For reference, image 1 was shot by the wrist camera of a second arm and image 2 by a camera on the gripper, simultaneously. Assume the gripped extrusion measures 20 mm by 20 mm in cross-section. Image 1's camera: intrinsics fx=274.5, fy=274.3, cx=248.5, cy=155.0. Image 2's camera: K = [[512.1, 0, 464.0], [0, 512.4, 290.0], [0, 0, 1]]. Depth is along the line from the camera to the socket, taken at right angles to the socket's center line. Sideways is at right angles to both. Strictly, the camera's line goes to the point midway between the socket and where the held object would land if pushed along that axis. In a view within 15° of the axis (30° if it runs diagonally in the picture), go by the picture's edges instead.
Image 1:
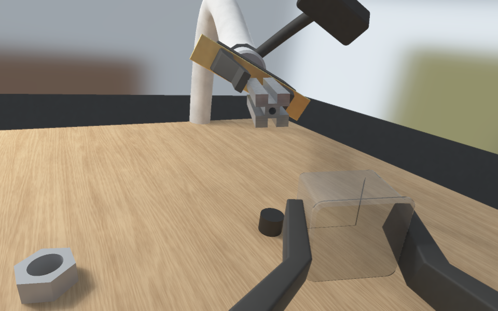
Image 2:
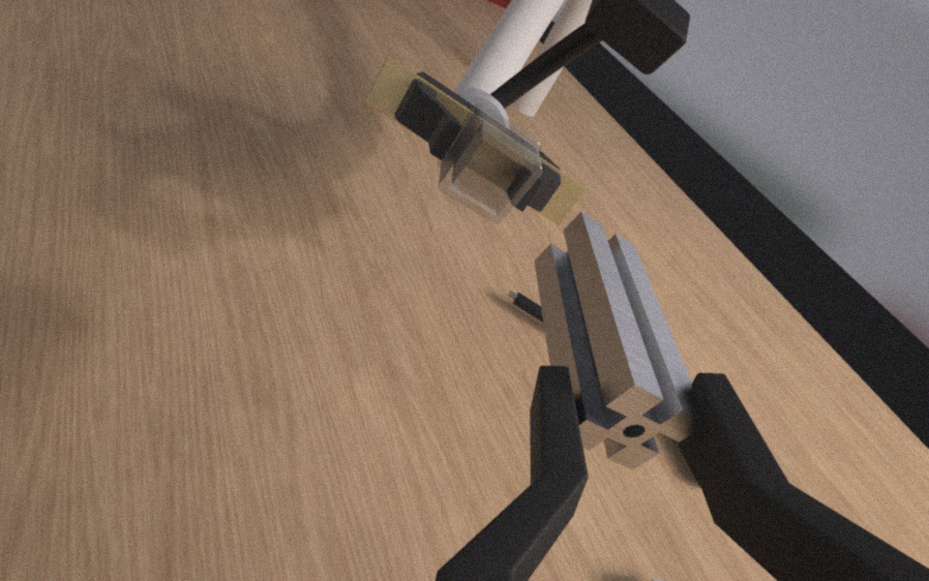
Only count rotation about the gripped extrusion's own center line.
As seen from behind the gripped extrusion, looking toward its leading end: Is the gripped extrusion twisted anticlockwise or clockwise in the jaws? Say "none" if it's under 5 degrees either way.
clockwise
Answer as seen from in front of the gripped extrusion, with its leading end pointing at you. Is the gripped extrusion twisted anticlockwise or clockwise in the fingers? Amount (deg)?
anticlockwise, 31 degrees
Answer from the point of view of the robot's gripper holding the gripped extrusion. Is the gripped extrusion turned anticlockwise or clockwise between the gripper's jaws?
clockwise
